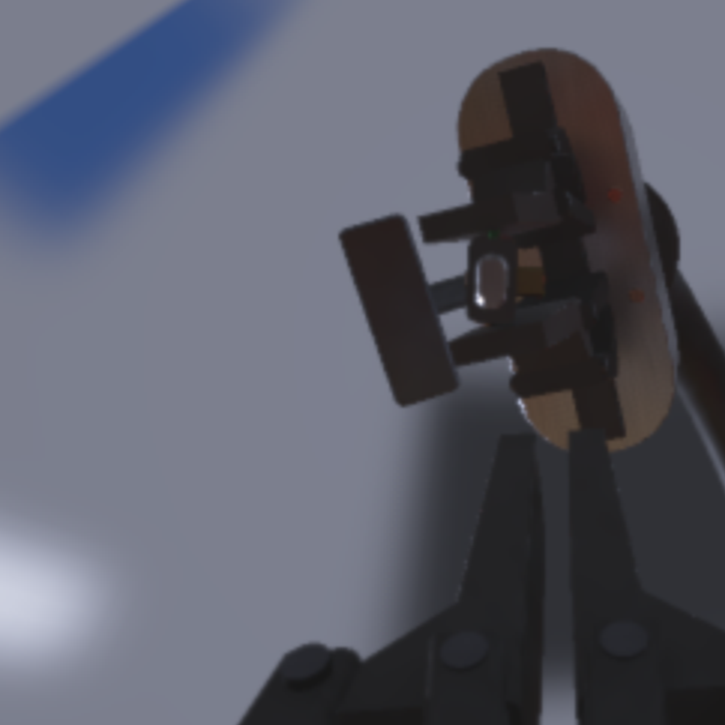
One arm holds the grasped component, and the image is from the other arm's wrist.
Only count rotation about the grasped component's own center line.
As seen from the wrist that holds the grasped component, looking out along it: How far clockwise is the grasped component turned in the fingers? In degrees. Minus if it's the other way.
-15

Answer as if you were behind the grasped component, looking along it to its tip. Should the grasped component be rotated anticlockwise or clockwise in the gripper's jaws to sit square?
Clockwise
